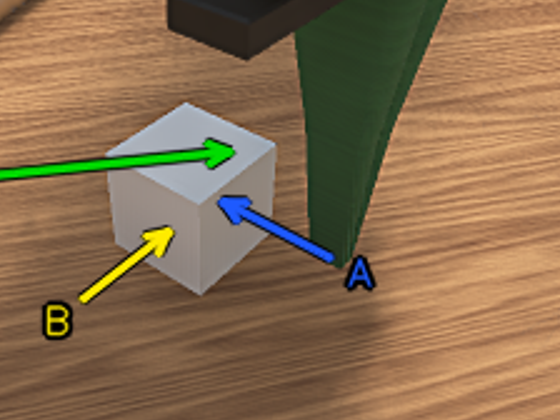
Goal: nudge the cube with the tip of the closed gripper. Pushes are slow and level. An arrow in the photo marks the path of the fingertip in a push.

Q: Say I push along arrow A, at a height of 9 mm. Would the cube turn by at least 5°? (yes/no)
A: yes
